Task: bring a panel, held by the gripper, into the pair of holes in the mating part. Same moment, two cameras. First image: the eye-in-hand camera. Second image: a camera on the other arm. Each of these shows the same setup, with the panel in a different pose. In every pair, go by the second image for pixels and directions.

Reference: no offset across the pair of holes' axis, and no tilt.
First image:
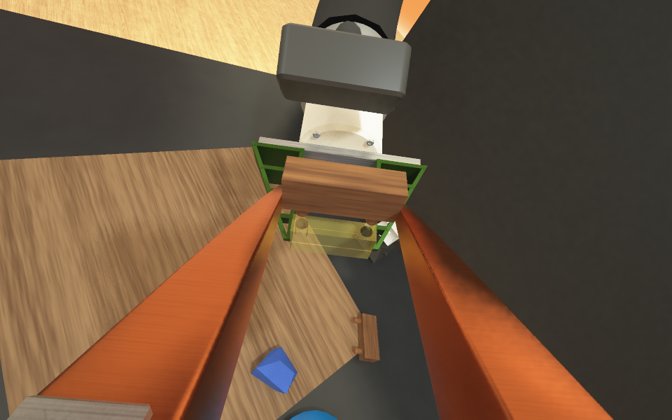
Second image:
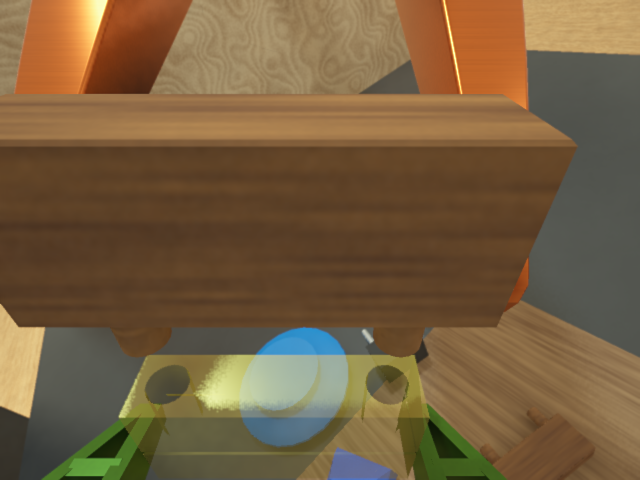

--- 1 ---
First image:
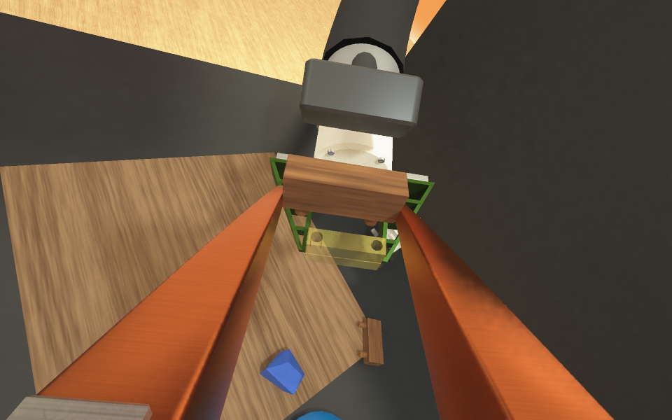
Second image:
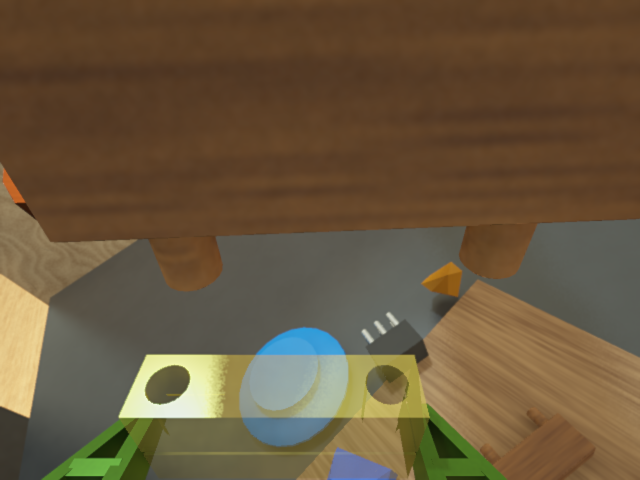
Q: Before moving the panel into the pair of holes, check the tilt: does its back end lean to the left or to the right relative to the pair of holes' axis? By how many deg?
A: Left, 1.9 degrees
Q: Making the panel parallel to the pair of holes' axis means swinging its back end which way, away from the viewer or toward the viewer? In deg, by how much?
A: Away, 1.1 degrees
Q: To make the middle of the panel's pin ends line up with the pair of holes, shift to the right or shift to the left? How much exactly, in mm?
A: Left, 9.6 mm
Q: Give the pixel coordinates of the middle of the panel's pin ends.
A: (341, 268)
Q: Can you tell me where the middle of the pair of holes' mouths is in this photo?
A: (277, 383)

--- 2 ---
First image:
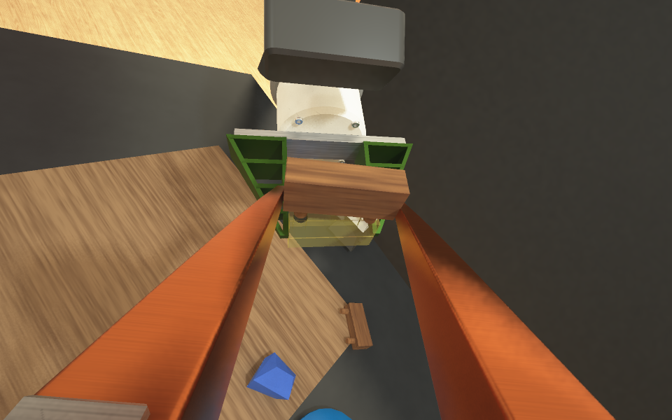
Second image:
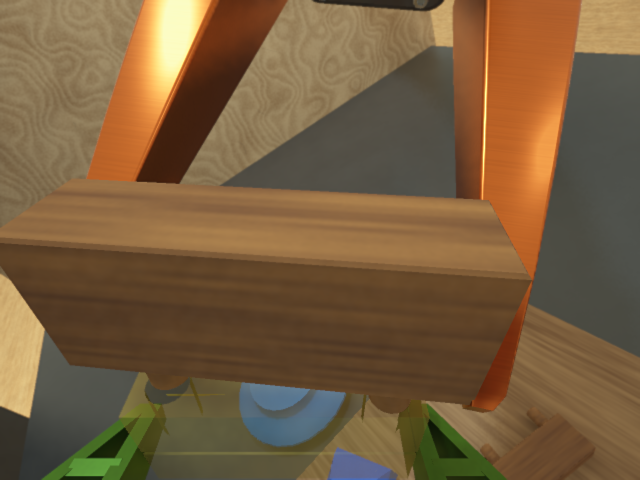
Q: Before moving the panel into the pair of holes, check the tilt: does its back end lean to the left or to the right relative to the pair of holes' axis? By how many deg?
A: 0.0 degrees
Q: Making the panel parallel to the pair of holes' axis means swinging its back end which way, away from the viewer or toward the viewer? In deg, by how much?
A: 0.0 degrees
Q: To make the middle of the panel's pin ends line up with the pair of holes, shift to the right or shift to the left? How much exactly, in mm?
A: 0.0 mm
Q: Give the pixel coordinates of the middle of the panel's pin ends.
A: (277, 383)
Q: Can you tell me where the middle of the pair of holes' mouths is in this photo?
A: (277, 383)
